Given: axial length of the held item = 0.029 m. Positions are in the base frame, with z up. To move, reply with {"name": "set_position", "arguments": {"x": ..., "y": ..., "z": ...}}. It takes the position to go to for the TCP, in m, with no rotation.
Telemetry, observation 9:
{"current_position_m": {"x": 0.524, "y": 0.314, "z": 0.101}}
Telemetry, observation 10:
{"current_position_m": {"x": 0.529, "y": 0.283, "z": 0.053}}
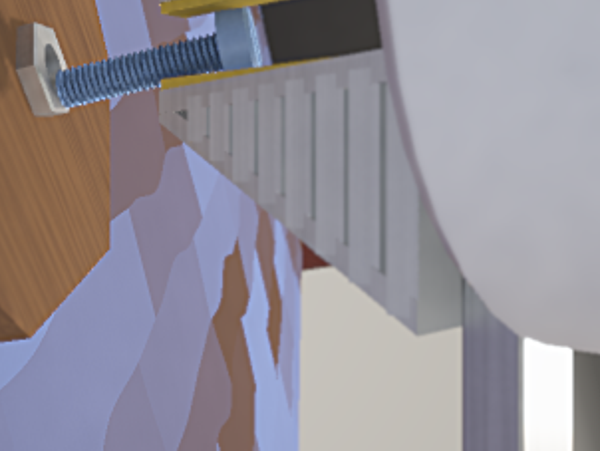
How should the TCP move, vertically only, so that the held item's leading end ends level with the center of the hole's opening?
{"name": "set_position", "arguments": {"x": 0.529, "y": 0.283, "z": 0.053}}
